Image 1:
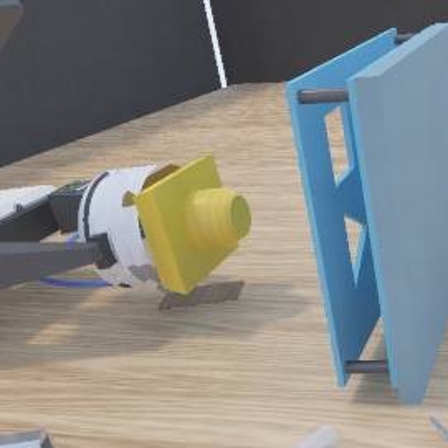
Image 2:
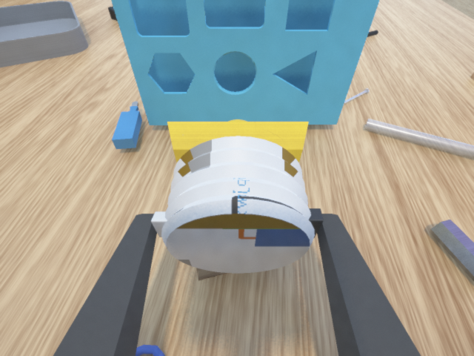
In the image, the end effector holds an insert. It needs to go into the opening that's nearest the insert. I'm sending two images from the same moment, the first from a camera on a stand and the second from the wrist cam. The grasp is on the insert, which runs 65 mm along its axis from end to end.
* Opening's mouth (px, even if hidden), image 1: (376, 204)
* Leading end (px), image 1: (240, 215)
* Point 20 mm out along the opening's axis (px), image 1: (335, 206)
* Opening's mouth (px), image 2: (235, 74)
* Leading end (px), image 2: (237, 134)
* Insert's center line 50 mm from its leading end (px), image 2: (237, 215)
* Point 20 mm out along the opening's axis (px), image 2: (235, 88)
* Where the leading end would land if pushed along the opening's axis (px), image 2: (236, 77)
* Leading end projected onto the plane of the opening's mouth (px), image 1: (376, 210)
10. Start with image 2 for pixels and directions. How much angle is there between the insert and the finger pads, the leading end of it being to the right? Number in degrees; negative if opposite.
0
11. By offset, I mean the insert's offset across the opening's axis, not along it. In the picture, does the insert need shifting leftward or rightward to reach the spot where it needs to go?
It needs shifting leftward.
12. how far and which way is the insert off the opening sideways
1.3 mm right
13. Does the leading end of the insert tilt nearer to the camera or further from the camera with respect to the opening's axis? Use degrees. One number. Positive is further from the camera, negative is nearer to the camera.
-4
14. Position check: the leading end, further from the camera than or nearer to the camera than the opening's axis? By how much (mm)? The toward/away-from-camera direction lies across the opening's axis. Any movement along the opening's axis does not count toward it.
Further, 2.2 mm
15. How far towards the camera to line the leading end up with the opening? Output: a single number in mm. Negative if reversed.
2.2
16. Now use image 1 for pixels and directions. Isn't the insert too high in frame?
No
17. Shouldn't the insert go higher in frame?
Yes
